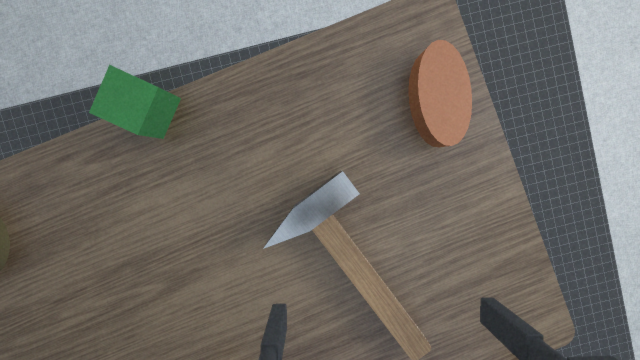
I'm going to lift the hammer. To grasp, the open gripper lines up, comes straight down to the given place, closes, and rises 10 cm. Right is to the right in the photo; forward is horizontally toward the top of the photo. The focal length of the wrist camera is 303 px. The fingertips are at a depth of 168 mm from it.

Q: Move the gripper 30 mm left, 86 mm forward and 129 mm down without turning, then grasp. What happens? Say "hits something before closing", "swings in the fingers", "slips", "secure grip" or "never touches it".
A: never touches it

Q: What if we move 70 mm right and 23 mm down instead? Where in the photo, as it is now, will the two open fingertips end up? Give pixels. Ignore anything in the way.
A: (401, 296) and (568, 291)

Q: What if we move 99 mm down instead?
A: (297, 258) and (418, 255)

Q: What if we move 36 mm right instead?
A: (352, 315) and (543, 309)

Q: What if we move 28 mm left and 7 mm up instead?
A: (231, 323) and (433, 317)

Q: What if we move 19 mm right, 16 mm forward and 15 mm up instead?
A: (322, 299) and (534, 293)

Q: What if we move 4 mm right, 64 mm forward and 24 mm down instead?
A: (295, 195) and (467, 191)
